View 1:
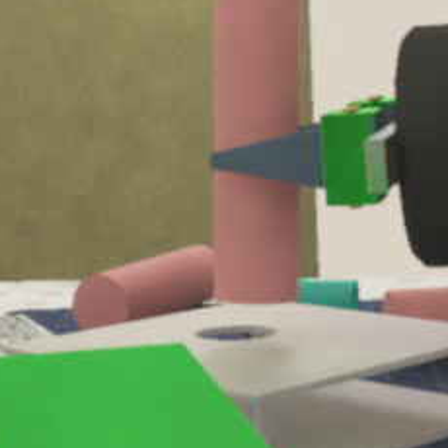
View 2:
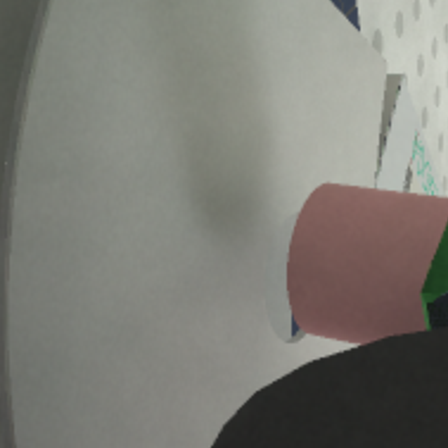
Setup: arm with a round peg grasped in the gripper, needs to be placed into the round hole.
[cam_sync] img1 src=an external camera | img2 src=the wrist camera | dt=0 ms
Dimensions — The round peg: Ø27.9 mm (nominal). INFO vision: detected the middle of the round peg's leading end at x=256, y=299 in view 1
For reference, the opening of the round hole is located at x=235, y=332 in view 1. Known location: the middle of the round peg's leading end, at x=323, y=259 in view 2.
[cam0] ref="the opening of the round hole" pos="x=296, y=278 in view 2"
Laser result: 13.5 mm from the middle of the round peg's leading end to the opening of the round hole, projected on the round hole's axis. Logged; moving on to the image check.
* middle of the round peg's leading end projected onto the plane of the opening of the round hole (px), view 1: x=257, y=340
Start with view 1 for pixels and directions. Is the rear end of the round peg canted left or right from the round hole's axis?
right
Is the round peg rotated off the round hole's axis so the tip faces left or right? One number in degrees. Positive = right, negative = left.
-2.4
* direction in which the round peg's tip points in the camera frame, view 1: [-0.01, 1.00, -0.04]
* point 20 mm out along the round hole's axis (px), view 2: x=382, y=288
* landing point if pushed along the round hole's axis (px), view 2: x=260, y=251
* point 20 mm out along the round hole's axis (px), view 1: x=233, y=273
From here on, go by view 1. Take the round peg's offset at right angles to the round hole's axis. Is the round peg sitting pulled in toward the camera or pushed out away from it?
Pulled in toward the camera, 15.4 mm.
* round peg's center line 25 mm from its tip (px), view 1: x=256, y=222
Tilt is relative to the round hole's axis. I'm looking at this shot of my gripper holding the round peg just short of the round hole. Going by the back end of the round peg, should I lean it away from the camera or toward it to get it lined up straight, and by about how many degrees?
Toward the camera, 2.0°
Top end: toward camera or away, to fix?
toward
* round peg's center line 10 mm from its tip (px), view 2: x=373, y=267
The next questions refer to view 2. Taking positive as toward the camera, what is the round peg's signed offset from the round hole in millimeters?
+16.4 mm
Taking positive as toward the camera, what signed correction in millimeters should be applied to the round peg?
-16.4 mm
